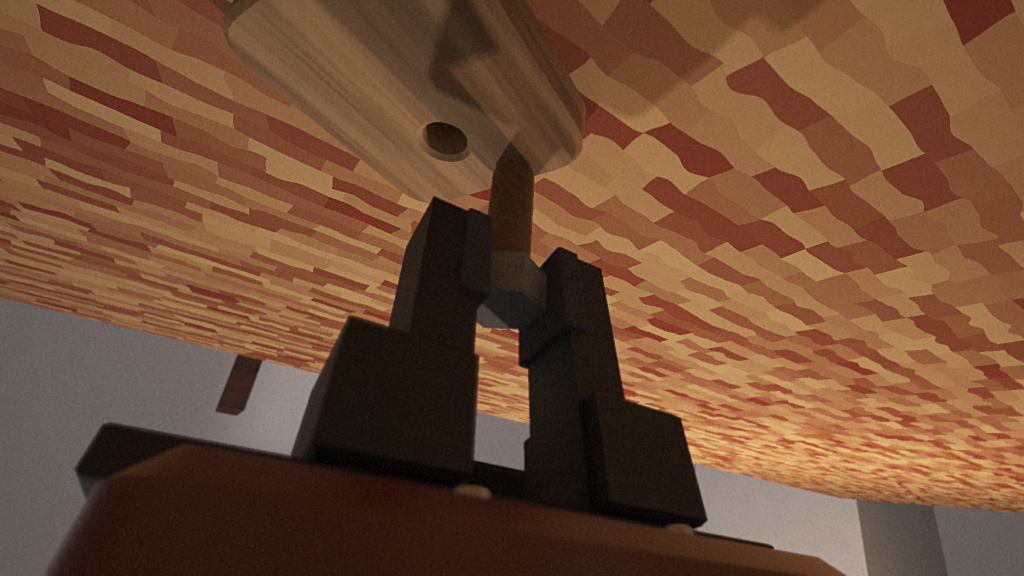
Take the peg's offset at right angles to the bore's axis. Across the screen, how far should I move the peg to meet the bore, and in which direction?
22.3 mm to the left

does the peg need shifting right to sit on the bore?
no

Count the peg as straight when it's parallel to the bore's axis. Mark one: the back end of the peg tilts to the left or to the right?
right

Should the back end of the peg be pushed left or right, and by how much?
Left, 2°

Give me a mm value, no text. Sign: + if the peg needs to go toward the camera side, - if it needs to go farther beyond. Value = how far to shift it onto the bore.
5.4

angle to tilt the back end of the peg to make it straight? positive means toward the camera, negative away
-11°

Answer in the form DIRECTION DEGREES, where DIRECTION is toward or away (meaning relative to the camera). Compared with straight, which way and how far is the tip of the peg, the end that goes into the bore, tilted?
away 11

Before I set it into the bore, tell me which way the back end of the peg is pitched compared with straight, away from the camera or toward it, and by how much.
Toward the camera by 11°
